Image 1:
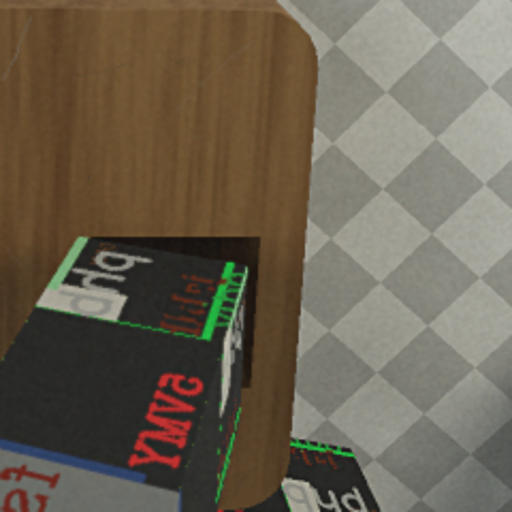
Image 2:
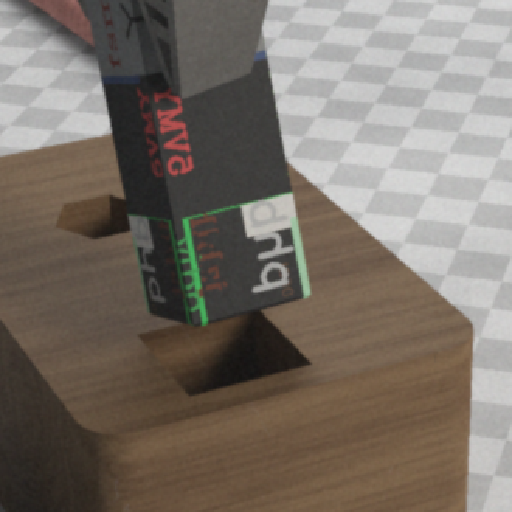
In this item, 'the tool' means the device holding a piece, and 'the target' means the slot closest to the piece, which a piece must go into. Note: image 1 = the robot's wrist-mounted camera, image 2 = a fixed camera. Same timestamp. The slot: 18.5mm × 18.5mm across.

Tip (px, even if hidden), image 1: [159, 324]
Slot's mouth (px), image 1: [172, 313]
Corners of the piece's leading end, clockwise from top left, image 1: [85, 239], [242, 266], [235, 411], [83, 378]
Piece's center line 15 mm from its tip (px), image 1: [124, 411]
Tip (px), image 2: [228, 306]
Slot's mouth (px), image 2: [223, 349]
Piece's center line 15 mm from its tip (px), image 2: [208, 201]
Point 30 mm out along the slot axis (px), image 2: [217, 153]
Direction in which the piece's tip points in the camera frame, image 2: [0.18, 0.97, 0.18]
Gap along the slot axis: 5 mm
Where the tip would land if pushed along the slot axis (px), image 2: [229, 338]
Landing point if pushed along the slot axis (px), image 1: [152, 298]
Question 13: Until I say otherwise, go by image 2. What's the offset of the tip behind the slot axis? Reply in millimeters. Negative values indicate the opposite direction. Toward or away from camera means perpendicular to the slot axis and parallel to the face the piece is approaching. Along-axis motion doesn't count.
3
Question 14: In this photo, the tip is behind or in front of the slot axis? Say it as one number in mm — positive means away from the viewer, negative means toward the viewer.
3
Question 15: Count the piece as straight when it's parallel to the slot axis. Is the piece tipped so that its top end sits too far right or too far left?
left
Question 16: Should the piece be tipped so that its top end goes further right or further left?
right
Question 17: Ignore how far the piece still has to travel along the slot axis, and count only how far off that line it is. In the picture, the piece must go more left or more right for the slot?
More left
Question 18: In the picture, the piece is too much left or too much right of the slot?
Too much right
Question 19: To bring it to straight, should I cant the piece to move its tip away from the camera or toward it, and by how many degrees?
Tip away from the camera, 19°
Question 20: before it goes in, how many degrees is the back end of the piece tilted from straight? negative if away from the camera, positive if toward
-19°
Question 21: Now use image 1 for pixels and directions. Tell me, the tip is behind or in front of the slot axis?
In front
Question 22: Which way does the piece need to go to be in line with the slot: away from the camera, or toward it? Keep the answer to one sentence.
It needs to go away from the camera.
